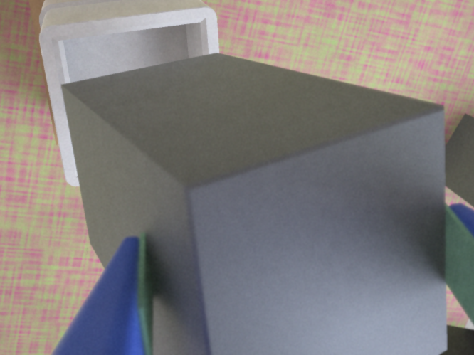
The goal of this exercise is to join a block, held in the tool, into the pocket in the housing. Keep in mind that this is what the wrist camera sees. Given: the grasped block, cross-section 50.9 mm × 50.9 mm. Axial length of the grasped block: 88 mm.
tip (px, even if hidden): (154, 144)
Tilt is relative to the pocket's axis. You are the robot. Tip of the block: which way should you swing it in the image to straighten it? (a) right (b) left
a
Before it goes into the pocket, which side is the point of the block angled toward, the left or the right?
It's angled toward the left.
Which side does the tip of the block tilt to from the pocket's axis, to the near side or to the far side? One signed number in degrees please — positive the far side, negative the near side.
4
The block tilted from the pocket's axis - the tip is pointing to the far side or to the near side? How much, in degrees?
far side, 4°
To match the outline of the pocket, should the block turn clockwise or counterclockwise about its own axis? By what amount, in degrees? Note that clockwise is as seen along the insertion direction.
0°
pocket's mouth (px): (139, 99)
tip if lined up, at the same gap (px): (153, 140)
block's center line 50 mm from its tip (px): (230, 201)
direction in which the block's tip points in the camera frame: [-0.43, -0.16, 0.89]
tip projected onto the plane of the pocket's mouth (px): (140, 102)
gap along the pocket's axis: 38.8 mm
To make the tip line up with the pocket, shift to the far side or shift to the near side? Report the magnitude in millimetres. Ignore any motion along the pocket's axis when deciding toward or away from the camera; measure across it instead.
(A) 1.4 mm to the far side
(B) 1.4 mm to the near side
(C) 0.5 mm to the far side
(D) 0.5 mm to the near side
B
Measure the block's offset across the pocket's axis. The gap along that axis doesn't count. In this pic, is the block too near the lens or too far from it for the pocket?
Too far
